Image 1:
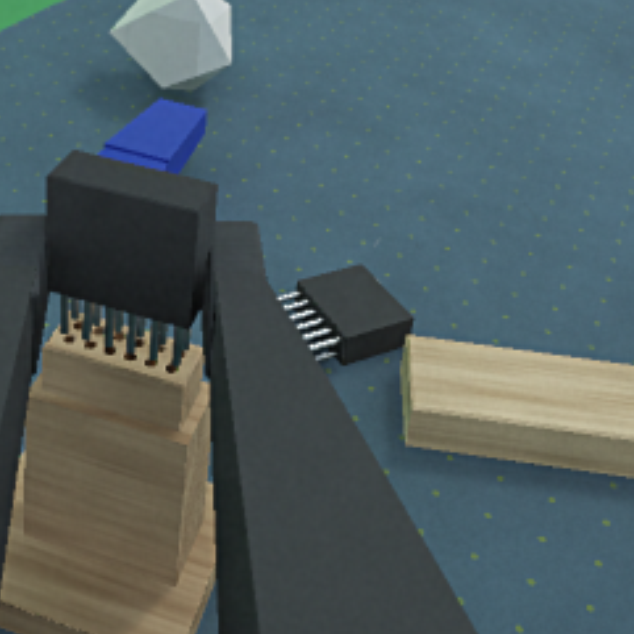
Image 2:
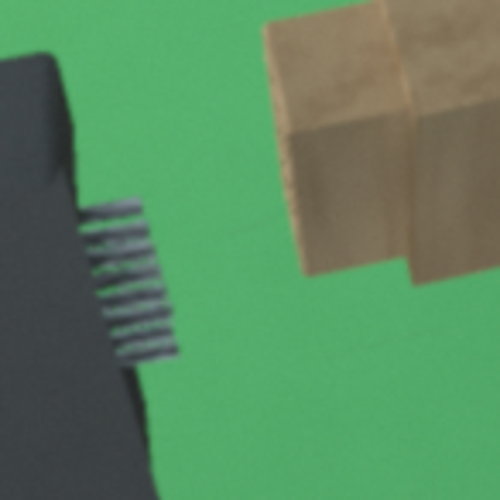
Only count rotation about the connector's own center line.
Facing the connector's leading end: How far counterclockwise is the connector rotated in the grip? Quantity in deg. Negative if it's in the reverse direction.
21
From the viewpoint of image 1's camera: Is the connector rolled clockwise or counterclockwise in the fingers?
Clockwise
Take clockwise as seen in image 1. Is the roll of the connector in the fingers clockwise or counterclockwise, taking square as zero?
Clockwise
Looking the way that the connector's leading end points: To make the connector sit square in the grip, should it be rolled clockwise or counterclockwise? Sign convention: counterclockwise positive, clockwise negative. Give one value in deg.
21
